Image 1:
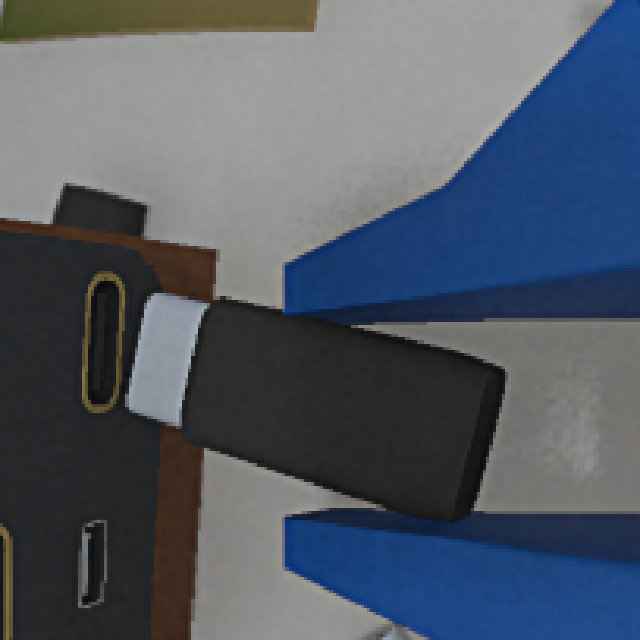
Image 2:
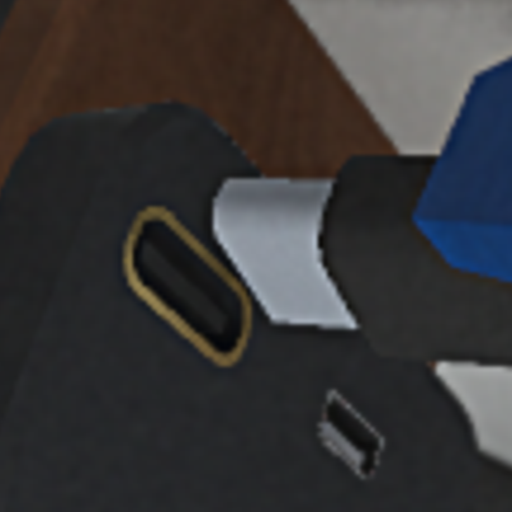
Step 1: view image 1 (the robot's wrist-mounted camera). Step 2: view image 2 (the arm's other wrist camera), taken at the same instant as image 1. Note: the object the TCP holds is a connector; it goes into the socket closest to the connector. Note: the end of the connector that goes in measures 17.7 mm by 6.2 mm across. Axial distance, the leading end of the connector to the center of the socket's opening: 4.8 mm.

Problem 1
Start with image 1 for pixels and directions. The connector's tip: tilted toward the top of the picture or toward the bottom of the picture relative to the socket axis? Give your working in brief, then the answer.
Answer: Tip at (148,352)
50 mm back along its center line: (481,446)
If it were straight, that would be at (490,394)
The difference has a component of 53.0 px toward the bottom of the picture
At about 8.55 px/mm, that's 53.0 / 8.55 = 6.2 mm
Its rear end leans asin(6.2 / 50) = 7° that way, so its tip points toward the top of the picture
=> Up
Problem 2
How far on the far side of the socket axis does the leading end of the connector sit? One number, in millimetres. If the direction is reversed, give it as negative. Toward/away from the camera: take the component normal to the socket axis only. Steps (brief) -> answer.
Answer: Image 1: tip at (148,352), socket at (103,342)
Image 2: tip at (253,252), socket at (191,288)
Let g be the gap along the axis, d the offset away from image 1's camera, and s the offset downward in image 1
s ≈ 0.7 mm
In image 1 it looks 6.6 mm out along the axis: 0.77 g + 0.64 d = 6.6
In image 2 it looks -3.3 mm across the axis (down is positive): -0.82 d + 0.57 s = -3.3
Solving: g = 4.8 mm, d = 4.5 mm
=> 4.5
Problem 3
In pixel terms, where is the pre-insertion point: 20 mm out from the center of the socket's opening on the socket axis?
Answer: (220,355)
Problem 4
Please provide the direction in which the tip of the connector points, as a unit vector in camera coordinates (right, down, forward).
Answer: [-0.82, -0.25, 0.51]
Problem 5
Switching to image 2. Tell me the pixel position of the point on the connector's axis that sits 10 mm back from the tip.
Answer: (352,258)
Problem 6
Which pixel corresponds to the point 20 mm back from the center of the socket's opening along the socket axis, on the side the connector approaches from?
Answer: (381,287)
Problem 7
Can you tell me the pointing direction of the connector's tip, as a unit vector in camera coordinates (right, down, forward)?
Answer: [-0.92, -0.06, 0.38]
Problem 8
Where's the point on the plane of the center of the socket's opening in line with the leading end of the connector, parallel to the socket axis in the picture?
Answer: (212,253)
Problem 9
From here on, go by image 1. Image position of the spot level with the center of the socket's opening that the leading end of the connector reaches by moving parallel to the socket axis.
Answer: (122,349)
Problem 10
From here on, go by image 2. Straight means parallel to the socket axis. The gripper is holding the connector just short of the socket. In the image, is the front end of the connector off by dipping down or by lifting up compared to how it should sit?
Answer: up
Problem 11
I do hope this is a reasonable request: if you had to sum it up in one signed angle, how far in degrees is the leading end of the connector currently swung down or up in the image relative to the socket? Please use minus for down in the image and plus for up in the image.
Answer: +4°
